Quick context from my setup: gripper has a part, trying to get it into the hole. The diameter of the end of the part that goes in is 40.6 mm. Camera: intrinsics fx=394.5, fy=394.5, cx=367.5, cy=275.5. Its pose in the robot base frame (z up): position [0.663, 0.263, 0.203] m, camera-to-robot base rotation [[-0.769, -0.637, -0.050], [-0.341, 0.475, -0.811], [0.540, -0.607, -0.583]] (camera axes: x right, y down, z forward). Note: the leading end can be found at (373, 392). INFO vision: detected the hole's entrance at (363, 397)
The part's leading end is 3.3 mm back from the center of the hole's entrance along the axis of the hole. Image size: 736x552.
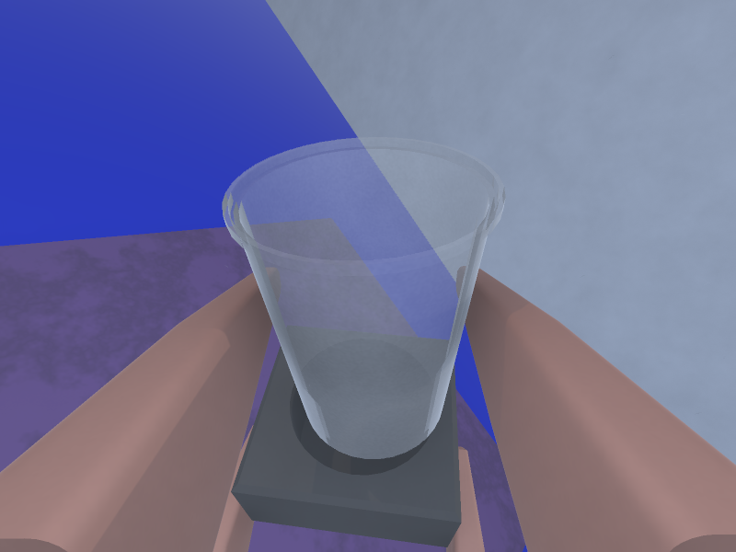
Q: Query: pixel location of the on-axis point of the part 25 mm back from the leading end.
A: (370, 333)
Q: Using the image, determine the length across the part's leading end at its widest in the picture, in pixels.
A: 138
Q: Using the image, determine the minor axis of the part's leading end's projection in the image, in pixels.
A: 117
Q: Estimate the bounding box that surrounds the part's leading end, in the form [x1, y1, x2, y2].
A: [305, 341, 442, 459]
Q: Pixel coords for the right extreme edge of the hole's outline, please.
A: (436, 397)
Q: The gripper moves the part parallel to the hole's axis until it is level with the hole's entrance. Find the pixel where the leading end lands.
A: (373, 397)
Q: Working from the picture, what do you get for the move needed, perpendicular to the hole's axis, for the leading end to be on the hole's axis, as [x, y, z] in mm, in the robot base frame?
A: [2.4, 1.2, -1.7]
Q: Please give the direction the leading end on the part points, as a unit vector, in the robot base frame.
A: [-0.56, -0.14, -0.81]
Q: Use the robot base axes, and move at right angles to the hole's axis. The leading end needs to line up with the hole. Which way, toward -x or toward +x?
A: +x
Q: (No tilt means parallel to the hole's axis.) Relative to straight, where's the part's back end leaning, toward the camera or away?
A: It's leaning away from the camera.
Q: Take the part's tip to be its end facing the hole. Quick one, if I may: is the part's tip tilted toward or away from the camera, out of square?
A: Toward
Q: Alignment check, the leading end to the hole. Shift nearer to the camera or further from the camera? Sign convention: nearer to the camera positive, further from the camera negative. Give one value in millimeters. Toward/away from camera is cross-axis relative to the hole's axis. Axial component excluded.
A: 0.1
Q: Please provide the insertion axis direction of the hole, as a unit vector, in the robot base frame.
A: [-0.49, -0.23, -0.84]
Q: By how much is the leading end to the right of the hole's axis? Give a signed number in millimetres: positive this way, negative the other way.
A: 3.2
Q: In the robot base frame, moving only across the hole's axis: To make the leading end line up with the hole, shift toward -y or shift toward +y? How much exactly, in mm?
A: 1.2 mm +y
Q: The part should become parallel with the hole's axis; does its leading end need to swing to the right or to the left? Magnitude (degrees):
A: 2 deg left
